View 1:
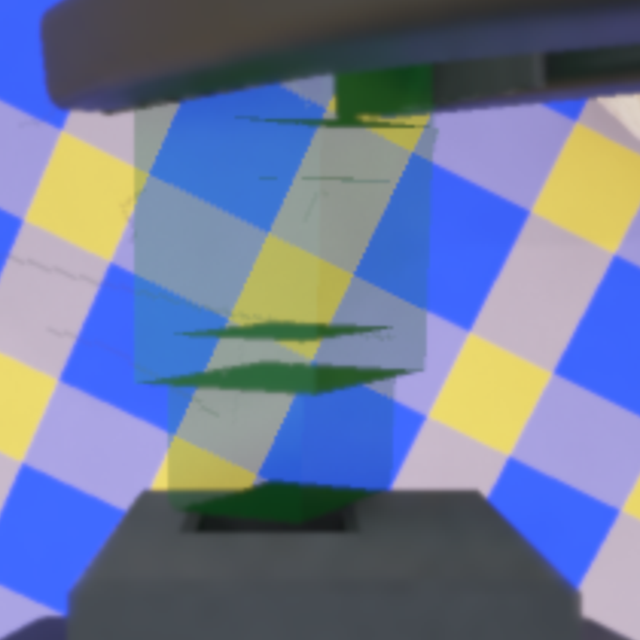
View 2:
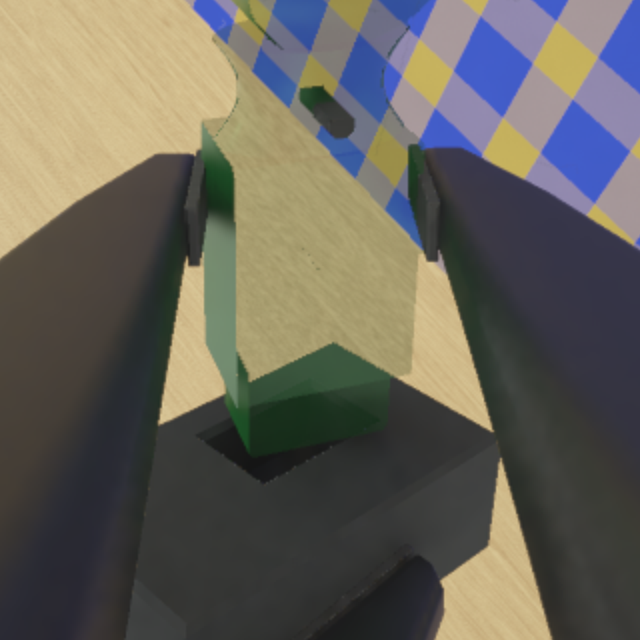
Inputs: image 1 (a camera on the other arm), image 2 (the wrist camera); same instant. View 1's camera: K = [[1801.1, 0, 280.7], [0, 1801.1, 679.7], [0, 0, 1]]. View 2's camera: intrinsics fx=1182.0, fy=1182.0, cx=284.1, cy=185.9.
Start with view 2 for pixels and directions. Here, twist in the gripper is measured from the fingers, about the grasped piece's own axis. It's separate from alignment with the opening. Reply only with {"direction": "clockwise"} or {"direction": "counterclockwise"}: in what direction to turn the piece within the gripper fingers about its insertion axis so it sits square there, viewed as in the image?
{"direction": "clockwise"}

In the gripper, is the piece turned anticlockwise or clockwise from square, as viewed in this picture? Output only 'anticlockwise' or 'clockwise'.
anticlockwise

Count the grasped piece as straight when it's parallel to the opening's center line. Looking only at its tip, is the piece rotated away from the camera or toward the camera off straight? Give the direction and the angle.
Away from the camera, 2.9°

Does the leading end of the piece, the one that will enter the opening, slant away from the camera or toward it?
away

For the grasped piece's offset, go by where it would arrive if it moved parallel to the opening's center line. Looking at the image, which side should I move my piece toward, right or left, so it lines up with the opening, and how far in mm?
Left, 1.7 mm

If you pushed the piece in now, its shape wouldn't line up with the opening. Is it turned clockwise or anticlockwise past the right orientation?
It's turned clockwise past it.
